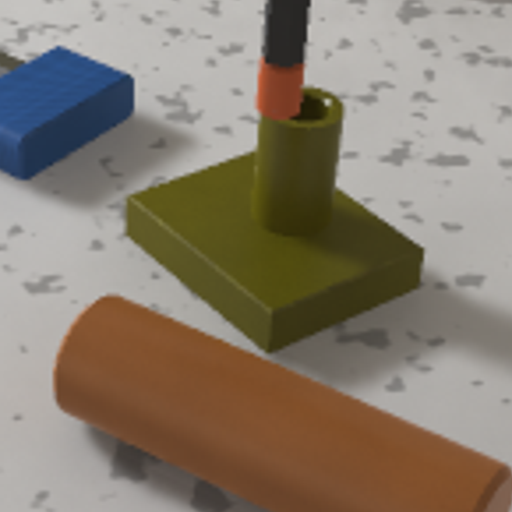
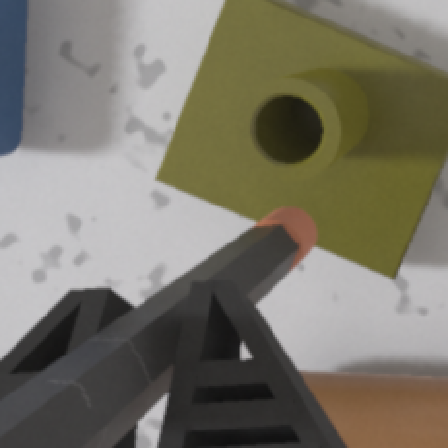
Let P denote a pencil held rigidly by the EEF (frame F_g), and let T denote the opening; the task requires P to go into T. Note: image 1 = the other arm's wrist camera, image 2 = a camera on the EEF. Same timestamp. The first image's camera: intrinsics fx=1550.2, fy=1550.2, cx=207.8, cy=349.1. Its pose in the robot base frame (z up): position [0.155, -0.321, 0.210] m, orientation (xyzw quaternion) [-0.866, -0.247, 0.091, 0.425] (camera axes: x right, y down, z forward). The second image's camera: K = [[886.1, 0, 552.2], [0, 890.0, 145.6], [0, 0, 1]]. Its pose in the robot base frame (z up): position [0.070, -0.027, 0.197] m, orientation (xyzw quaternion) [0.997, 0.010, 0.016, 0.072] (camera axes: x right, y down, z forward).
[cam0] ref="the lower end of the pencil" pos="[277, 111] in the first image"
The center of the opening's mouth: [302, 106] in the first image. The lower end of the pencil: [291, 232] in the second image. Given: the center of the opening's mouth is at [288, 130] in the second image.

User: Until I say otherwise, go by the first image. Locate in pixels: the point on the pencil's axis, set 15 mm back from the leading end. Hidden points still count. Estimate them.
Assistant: [283, 46]

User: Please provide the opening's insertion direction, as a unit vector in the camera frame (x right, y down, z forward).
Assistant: [-0.05, 0.78, 0.62]

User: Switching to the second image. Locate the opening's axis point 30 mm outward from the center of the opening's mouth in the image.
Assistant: [232, 156]

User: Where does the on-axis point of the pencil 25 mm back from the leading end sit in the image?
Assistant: [244, 271]

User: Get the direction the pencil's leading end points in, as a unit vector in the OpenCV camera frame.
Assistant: [-0.02, -0.13, 0.99]

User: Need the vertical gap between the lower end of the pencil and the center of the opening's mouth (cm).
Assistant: 0.72

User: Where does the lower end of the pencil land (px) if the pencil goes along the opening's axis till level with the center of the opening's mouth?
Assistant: [301, 222]

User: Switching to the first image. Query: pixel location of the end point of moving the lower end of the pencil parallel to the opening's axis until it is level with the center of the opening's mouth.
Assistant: [274, 141]

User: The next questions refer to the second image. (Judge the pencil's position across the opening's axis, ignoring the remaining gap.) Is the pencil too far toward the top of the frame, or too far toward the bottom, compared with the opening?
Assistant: Too far toward the bottom

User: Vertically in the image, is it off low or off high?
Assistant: Low

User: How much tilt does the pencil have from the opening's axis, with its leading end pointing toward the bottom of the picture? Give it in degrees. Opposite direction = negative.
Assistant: +1

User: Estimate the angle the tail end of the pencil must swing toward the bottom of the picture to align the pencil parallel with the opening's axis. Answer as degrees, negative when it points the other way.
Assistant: +1

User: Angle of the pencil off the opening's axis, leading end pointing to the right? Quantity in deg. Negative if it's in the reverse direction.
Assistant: 0

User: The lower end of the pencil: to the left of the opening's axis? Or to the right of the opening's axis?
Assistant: right

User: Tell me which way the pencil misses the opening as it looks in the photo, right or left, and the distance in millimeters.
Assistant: Right, 1.7 millimeters

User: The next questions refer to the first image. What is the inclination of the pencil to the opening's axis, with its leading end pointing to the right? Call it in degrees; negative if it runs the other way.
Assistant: 0

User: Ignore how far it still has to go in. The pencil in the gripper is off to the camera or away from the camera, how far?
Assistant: To the camera, 16.0 mm.

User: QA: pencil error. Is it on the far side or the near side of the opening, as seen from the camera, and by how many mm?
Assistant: Near side, 16.0 mm
